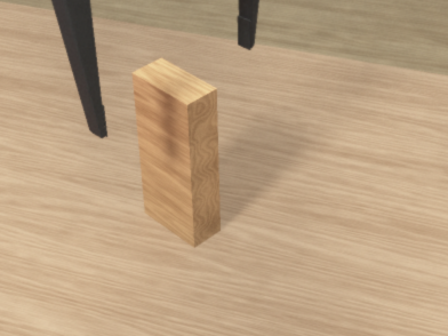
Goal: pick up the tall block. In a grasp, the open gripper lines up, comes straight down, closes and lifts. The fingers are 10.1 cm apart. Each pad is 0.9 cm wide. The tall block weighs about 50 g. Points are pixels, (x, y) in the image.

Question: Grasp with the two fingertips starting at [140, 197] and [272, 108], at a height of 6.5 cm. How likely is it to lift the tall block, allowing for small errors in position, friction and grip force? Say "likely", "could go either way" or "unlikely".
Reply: could go either way
